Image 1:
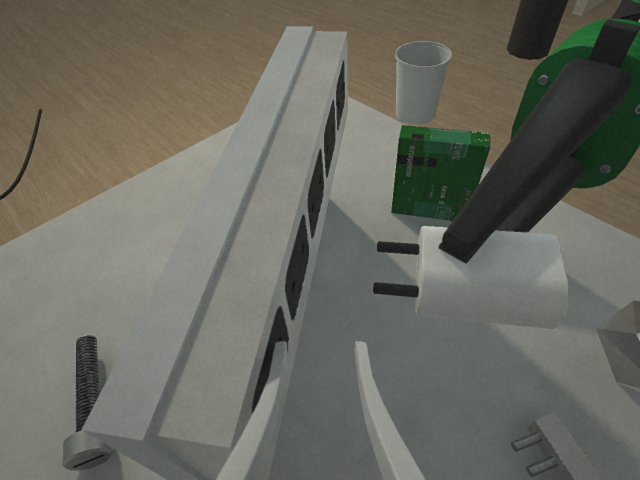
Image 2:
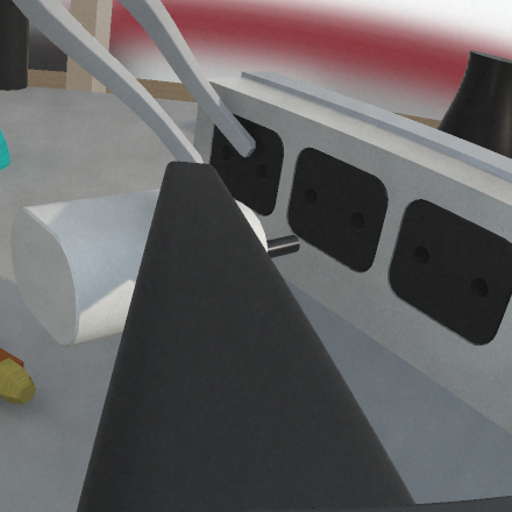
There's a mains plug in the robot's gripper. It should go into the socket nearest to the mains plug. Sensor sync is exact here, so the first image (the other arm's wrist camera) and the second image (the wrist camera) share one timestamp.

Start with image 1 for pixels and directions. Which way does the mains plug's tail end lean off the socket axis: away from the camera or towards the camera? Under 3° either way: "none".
none
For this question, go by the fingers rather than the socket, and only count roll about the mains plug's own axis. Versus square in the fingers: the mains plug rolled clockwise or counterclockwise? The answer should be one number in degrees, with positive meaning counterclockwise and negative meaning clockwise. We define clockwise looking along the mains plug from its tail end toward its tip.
4
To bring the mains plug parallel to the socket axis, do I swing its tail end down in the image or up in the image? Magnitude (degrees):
Down, 1°
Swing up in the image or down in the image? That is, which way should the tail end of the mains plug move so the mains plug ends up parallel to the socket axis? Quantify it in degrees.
Down, 1°
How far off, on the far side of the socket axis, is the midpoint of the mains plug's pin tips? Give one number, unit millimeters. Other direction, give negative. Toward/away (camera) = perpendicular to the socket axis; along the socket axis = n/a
2.3
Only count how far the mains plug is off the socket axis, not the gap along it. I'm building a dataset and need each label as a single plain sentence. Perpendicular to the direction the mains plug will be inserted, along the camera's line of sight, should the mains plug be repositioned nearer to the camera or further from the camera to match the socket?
It should be repositioned nearer to the camera.
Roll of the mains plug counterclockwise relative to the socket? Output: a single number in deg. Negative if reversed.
4
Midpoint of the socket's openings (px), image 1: (298, 267)
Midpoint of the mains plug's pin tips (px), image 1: (375, 266)
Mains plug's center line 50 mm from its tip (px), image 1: (513, 277)
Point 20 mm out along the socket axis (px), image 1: (349, 272)
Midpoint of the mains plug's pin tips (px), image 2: (269, 230)
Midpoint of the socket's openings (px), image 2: (333, 208)
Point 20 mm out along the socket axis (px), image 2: (285, 219)
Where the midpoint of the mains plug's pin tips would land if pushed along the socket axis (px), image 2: (343, 213)
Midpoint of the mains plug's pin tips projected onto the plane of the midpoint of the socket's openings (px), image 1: (300, 259)
